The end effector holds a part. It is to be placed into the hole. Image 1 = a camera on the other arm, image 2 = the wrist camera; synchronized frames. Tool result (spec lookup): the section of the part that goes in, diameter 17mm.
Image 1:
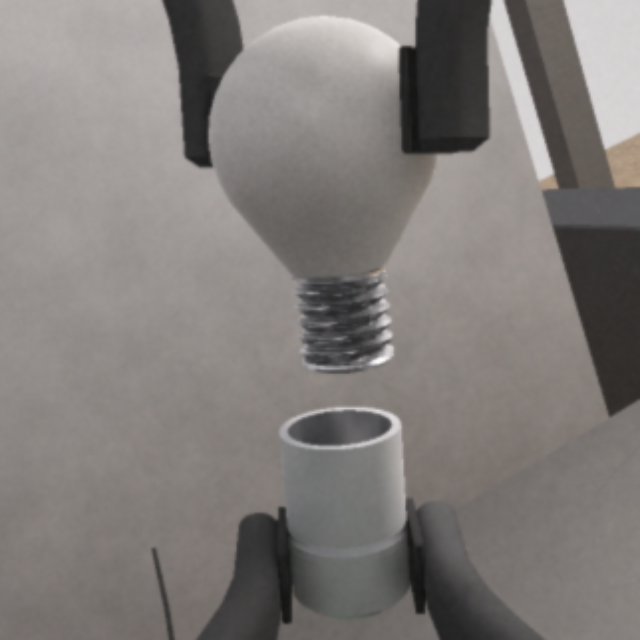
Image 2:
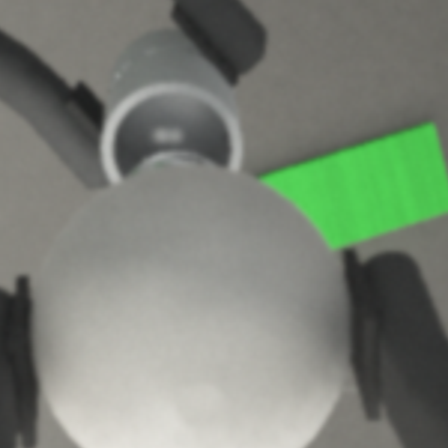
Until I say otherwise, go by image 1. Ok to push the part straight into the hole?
Not yet. Move the part 2.3 mm to the left and 3.6 mm toward the viewer. Then slide it straight in.
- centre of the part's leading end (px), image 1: (347, 361)
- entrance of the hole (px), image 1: (339, 427)
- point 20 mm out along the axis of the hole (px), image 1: (331, 317)
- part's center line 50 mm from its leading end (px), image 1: (318, 72)
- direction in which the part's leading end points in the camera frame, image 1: [0.10, 0.97, 0.22]
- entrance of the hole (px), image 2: (172, 149)
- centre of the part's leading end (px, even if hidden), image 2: (176, 202)
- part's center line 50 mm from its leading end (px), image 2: (195, 367)
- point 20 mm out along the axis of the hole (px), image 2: (172, 199)
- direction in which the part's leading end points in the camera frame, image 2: [-0.02, -0.25, 0.97]
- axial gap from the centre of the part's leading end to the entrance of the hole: 10.9 mm
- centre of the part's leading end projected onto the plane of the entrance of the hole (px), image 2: (175, 175)
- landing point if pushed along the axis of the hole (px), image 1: (352, 419)
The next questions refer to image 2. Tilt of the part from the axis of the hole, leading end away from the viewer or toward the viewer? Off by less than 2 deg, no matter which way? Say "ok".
ok
